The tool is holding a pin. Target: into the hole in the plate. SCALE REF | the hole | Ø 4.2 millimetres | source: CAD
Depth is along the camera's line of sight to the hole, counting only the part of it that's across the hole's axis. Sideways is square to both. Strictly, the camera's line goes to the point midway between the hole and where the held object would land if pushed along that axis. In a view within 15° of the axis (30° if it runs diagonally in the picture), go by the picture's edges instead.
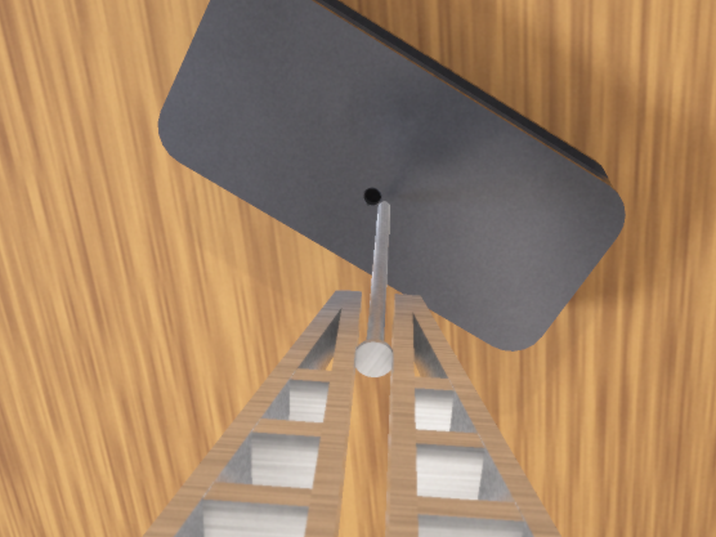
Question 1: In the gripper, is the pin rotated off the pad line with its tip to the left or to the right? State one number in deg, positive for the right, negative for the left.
0
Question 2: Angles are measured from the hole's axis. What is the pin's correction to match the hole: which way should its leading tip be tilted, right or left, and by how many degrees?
Right, 6 degrees
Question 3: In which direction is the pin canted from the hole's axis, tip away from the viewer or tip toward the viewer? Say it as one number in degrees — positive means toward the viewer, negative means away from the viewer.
1
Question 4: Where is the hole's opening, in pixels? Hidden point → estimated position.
x=372, y=197
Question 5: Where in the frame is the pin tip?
x=384, y=201
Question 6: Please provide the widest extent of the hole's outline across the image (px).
17
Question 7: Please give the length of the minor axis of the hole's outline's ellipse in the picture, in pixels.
17
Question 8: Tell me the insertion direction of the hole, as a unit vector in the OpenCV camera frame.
[0.12, -0.40, 0.91]
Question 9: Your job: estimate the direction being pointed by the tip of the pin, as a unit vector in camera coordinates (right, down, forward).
[0.03, -0.46, 0.89]
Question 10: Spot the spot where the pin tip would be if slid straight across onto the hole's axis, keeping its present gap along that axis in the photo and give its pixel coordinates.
x=370, y=200
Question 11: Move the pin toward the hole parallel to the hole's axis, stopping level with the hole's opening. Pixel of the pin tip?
x=385, y=198
